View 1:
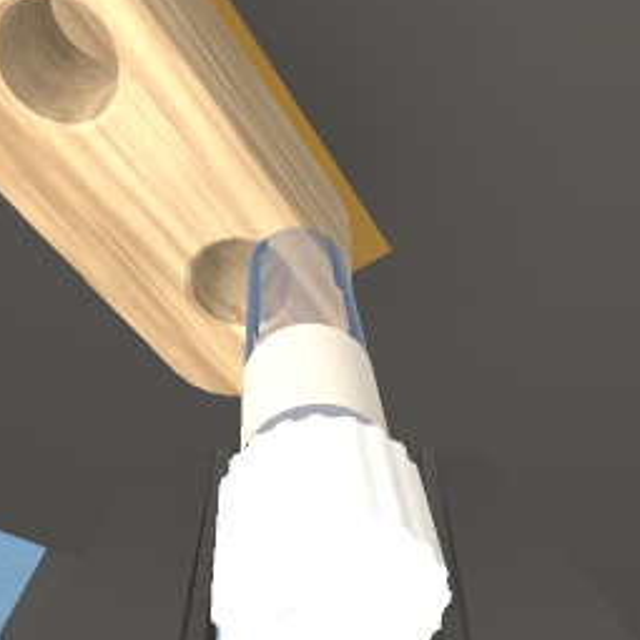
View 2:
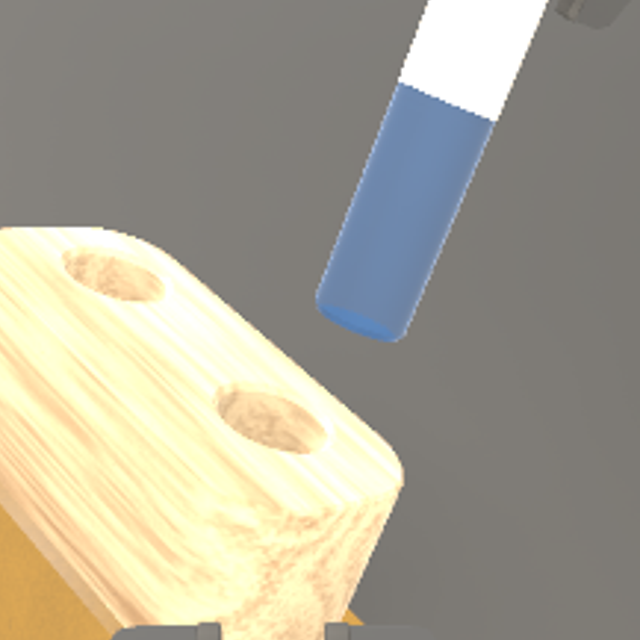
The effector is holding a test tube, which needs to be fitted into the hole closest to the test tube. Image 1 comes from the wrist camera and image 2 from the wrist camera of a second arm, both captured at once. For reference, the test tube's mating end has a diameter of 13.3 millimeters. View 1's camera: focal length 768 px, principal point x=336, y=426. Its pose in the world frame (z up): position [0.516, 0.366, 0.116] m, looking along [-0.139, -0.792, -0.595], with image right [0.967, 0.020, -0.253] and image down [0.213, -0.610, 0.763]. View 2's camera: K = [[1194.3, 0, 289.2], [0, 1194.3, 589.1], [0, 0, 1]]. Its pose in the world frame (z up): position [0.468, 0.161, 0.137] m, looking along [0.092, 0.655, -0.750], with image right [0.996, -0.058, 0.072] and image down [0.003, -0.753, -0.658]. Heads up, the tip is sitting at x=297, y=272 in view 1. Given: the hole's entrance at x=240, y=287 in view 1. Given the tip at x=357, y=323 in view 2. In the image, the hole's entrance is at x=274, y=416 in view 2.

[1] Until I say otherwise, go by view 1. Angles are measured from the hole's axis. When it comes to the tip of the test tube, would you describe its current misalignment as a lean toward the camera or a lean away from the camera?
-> Away
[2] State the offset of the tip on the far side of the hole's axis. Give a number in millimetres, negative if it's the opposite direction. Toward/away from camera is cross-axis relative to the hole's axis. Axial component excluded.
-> -11
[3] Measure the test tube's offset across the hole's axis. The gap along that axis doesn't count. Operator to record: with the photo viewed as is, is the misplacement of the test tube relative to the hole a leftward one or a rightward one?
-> Rightward
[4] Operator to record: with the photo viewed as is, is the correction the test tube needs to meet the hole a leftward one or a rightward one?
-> Leftward
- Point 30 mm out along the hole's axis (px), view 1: x=220, y=415
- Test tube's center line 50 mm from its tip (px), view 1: x=321, y=501
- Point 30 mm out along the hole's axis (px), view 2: x=351, y=205
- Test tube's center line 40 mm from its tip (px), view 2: x=479, y=21
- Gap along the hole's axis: 12 mm
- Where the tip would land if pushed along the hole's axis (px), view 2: x=329, y=394
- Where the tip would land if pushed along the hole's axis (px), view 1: x=299, y=231
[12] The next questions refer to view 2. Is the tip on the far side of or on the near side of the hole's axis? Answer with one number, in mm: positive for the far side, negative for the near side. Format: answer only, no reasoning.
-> 12
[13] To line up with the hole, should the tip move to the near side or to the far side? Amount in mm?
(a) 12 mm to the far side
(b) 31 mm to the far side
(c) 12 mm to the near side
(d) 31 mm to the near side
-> c
